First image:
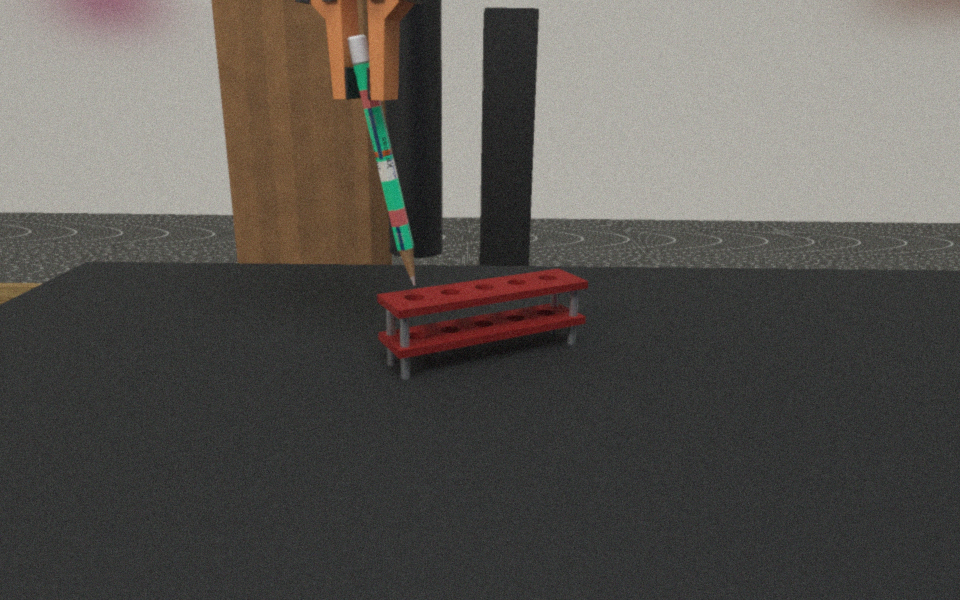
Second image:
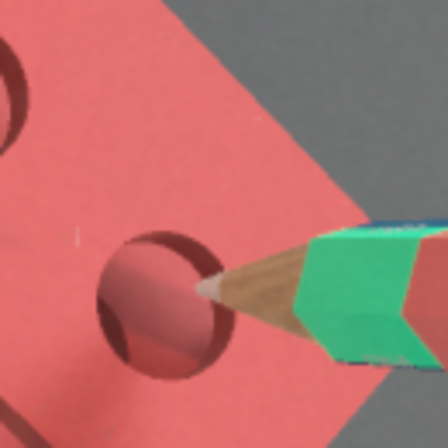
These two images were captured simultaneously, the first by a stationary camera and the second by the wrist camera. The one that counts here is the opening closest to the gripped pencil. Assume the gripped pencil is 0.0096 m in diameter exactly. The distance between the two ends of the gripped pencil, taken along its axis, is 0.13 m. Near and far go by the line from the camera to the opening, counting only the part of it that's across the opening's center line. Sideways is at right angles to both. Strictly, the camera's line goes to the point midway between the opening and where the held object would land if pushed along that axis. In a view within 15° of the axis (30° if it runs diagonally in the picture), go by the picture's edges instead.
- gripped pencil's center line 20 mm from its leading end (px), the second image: (342, 291)
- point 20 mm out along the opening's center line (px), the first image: (413, 262)
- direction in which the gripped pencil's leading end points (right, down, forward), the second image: [-0.42, -0.13, 0.90]

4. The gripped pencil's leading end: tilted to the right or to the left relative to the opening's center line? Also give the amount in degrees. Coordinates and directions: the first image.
right, 12 deg

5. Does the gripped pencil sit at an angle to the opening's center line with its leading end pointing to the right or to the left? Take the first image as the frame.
right
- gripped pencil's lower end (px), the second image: (201, 287)
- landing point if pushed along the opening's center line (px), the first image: (414, 297)
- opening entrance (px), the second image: (167, 305)
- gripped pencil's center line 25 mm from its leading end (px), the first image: (404, 241)
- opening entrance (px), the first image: (414, 297)

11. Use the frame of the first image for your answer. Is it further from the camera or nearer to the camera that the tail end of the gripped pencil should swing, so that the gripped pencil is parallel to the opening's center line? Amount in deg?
further, 1 deg

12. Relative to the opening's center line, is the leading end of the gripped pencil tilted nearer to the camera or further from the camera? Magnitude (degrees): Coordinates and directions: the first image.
further, 1 deg
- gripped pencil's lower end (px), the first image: (414, 285)
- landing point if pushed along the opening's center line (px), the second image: (165, 304)
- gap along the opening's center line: 7.1 mm
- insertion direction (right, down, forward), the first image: [-0.02, 0.95, 0.32]
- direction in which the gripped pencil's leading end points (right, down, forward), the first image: [0.19, 0.92, 0.34]

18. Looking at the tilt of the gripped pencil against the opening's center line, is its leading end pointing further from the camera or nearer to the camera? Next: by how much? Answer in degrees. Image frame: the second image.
0 deg
